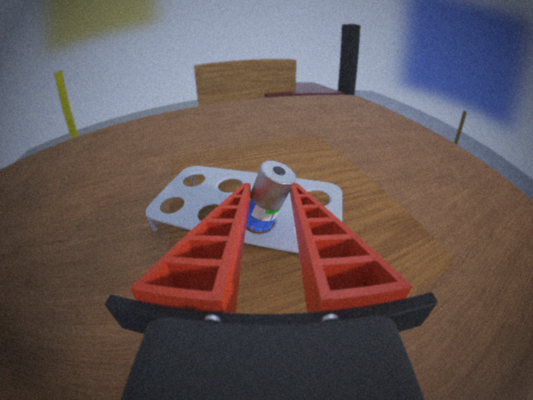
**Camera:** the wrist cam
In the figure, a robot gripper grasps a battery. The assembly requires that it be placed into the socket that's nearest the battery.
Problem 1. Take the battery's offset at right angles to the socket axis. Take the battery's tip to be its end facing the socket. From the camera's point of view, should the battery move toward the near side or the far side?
Toward the far side.
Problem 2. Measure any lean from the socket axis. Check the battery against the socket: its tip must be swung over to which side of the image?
Right
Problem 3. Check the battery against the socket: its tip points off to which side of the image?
Left
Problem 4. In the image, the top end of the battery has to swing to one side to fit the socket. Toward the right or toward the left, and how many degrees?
Toward the left, 20.0°
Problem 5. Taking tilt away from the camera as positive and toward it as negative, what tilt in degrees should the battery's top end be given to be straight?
+3.7°
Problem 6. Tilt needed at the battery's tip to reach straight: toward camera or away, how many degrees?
Toward, 3.7°
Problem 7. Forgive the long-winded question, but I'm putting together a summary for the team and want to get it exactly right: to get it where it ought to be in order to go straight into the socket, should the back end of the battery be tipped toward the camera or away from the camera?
Away
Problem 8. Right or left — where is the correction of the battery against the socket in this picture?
Right
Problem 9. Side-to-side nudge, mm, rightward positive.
1.8 mm
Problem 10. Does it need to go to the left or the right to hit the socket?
right
